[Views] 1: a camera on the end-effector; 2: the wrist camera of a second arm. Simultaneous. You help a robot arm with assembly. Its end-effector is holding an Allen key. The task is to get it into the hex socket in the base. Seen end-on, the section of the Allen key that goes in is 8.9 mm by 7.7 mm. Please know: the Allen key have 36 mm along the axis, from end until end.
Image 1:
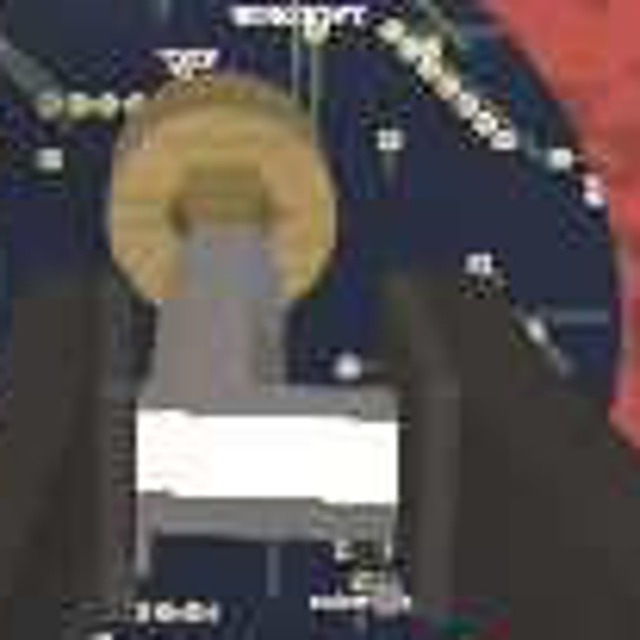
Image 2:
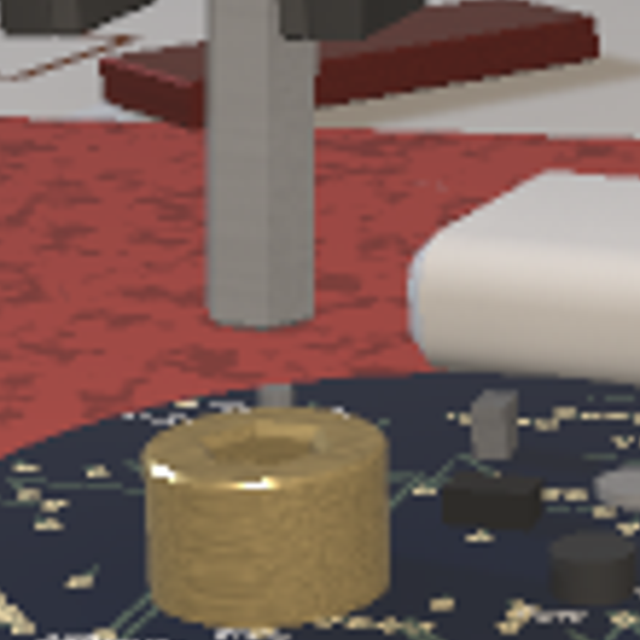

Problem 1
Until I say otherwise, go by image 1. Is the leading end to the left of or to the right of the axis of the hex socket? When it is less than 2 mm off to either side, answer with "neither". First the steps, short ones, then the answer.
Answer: Leading end at (225, 267), hex socket at (221, 220)
Gap along the axis ≈ 10.4 mm
Pushed straight in, it lands at (221, 221)
Its miss has a component of 0.1 px to the left
Scale that way ≈ 12.23 px/mm
Offset = 0.1 / 12.23 = 0.0 mm
Answer: neither

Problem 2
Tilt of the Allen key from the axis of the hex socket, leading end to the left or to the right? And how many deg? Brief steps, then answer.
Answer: Leading end at (225, 267)
30 mm back along its center line: (212, 448)
If it were straight, that would be at (237, 449)
The difference has a component of 25.1 px to the left
At about 16.4 px/mm, that's 25.1 / 16.4 = 1.5 mm
Its tail end leans asin(1.5 / 30) = 3° that way, so its leading end points to the right
Answer: right, 3 deg
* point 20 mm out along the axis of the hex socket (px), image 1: (228, 317)
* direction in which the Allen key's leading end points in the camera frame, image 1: [0.08, -0.23, 0.97]
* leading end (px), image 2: (259, 316)
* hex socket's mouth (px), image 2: (264, 443)
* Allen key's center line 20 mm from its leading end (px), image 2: (260, 65)
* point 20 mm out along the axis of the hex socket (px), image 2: (253, 196)
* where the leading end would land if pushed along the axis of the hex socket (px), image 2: (265, 443)
